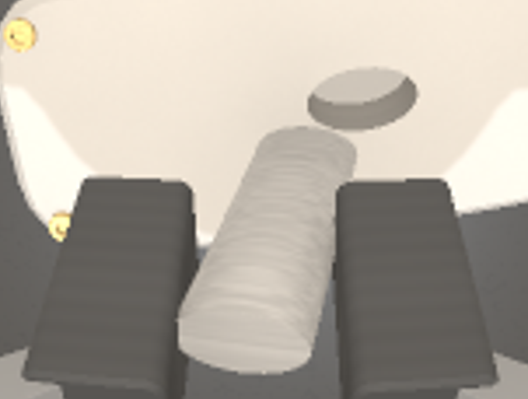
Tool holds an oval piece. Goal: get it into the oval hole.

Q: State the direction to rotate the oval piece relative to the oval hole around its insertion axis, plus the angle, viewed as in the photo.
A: counterclockwise, 7.5°

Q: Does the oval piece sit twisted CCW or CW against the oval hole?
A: It sits twisted 7.5° CW.

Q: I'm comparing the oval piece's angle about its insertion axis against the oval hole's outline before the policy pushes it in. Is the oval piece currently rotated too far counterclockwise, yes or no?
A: No.

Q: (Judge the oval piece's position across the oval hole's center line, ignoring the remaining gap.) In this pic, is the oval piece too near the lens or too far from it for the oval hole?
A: Too far

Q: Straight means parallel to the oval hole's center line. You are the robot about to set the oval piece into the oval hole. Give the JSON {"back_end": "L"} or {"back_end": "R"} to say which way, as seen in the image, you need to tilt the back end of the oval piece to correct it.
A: {"back_end": "R"}

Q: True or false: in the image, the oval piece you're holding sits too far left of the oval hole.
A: True

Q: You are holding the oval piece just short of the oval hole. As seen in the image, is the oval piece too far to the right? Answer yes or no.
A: No
